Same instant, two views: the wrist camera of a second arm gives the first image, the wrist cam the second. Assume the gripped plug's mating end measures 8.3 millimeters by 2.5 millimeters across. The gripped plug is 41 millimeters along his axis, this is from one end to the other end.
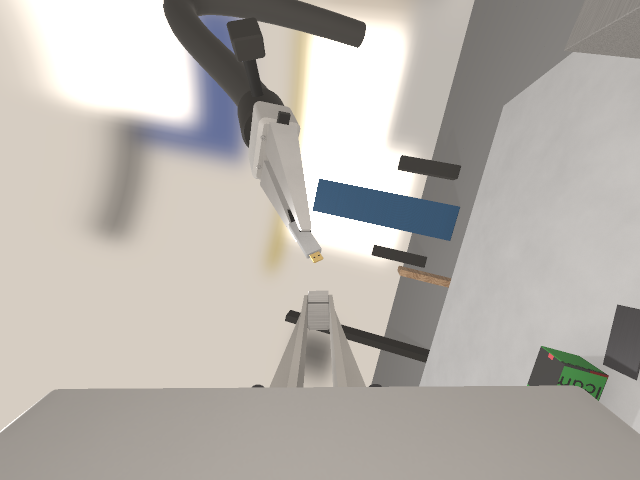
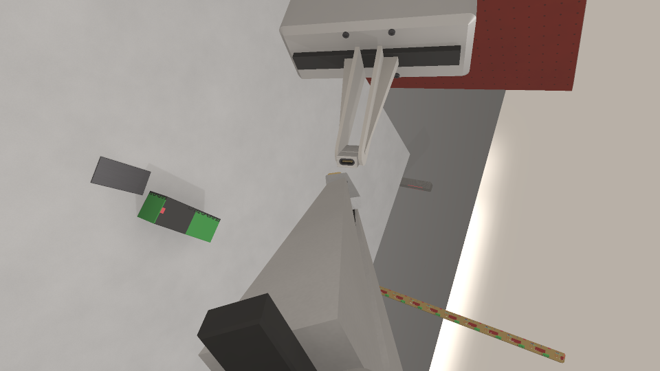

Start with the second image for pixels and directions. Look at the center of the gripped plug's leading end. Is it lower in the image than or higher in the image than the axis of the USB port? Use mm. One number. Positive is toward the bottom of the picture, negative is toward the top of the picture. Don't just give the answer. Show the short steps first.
Tip at (334,174), USB port at (346,161)
Gap along the axis ≈ 25.4 mm
Pushed straight in, it lands at (346,159)
Its miss has a component of 2.4 px toward the top of the picture
Scale that way ≈ 1.44 px/mm
Offset = 2.4 / 1.44 = 1.7 mm
So: -1.7
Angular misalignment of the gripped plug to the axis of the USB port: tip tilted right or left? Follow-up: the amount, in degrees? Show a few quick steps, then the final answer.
Tip at (334,174)
10 mm back along its center line: (337,180)
If it were straight, that would be at (328,181)
The difference has a component of 8.0 px right
At about 1.72 px/mm, that's 8.0 / 1.72 = 4.7 mm
Its rear end leans asin(4.7 / 10) = 28° that way, so its tip points left
So: 28 degrees left
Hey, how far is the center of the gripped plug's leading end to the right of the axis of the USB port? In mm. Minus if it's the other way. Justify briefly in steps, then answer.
Tip at (334,174), USB port at (346,161)
Gap along the axis ≈ 25.4 mm
Pushed straight in, it lands at (346,159)
Its miss has a component of 0.5 px left
Scale that way ≈ 1.5 px/mm
Offset = 0.5 / 1.5 = 0.3 mm
So: -0.3
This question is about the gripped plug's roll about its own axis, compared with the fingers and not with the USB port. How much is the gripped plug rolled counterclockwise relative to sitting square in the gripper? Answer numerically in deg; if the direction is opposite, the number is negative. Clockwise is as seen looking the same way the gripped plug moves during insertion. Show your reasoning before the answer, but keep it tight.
Across its tip, its midline runs from (327,175) to (341,173)
Square in the fingers, that would run from (328,177) to (340,171)
So it's rolled about 18° clockwise
So: -18
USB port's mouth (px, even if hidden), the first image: (318,293)
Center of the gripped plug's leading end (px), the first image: (318,260)
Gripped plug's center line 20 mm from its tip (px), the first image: (306,241)
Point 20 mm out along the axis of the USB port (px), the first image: (318,268)
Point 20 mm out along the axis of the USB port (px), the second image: (337,173)
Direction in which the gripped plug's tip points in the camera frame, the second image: [-0.16, -0.38, 0.91]
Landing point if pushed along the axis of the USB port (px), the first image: (318,292)
